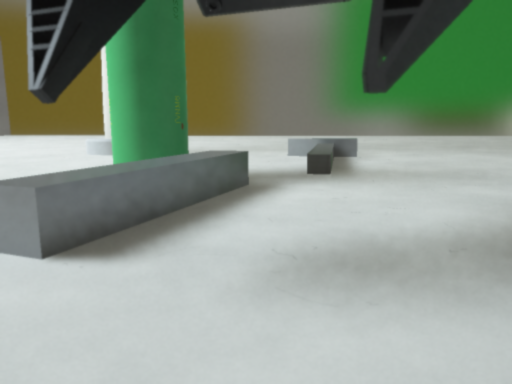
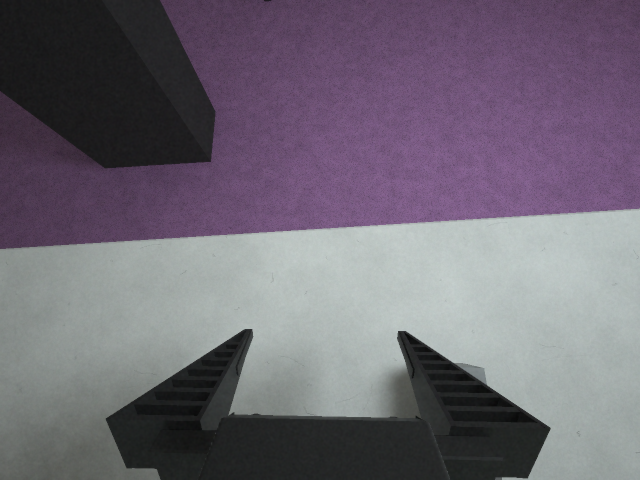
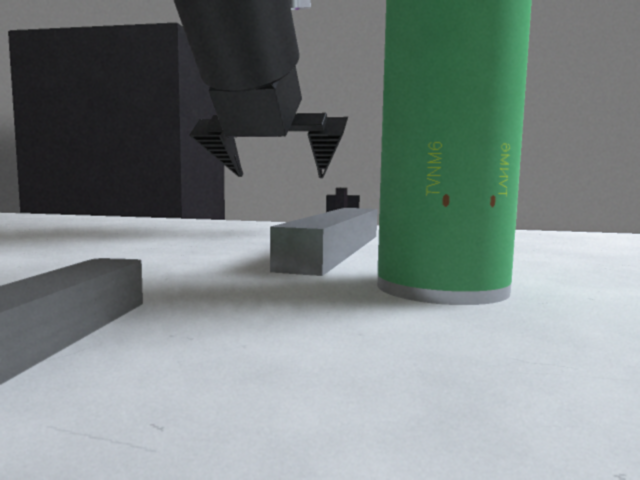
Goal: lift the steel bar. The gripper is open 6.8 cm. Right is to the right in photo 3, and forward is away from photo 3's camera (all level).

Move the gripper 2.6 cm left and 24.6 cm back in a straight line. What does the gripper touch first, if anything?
Nothing
